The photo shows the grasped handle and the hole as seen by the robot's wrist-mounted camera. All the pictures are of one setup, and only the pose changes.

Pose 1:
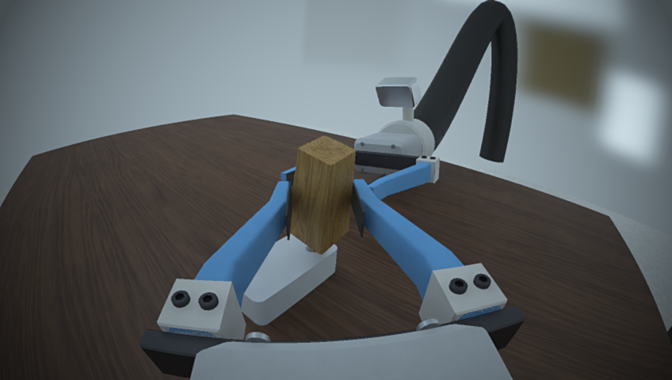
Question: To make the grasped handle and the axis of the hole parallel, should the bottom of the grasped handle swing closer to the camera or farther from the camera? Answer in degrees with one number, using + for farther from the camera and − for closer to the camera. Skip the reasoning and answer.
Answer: -15
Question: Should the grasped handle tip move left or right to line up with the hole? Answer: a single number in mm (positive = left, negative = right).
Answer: 3
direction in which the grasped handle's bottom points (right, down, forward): [-0.12, 0.78, 0.61]
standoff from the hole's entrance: 2 mm

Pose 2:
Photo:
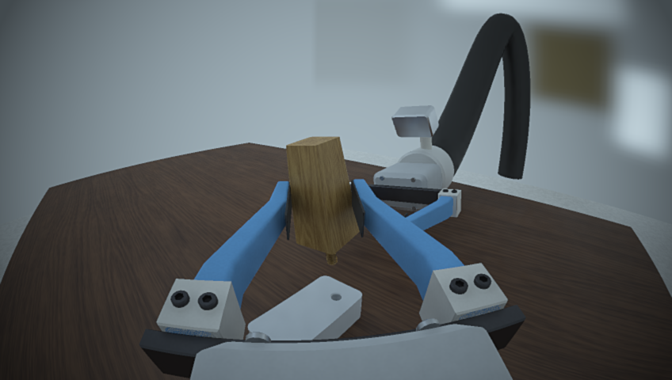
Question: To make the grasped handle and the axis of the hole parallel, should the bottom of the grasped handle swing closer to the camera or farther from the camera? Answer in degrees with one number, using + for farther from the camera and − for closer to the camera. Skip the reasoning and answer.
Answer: -2
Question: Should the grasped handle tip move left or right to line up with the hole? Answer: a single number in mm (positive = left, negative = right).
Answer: -3
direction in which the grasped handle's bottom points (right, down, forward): [0.13, 0.93, 0.35]
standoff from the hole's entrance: 26 mm

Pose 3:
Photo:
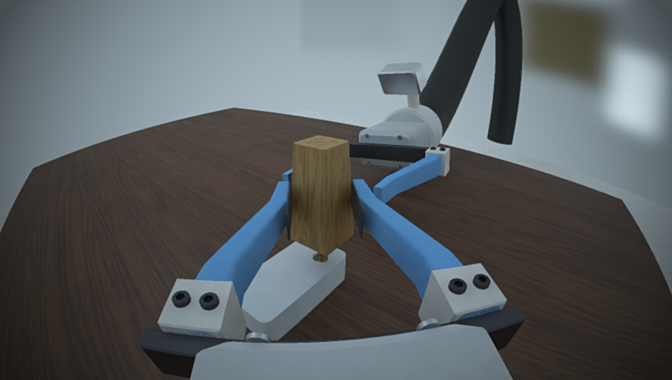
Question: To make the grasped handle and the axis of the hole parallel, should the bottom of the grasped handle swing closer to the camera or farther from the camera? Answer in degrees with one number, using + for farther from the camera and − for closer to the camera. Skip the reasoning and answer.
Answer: 1
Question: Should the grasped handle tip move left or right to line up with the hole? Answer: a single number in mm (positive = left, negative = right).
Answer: 2
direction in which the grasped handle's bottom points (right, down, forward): [-0.01, 0.91, 0.42]
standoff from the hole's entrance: 0 mm
